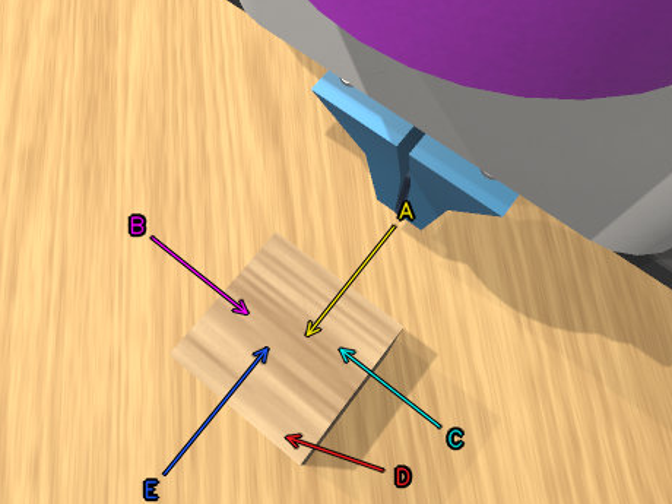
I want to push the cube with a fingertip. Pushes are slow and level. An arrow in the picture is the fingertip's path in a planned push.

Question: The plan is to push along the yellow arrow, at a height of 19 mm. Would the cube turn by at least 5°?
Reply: No

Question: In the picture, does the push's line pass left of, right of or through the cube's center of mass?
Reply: Through it

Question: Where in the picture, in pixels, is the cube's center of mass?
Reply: (291, 354)

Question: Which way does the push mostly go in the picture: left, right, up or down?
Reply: down

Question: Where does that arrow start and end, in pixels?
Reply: From (394, 226) to (307, 334)
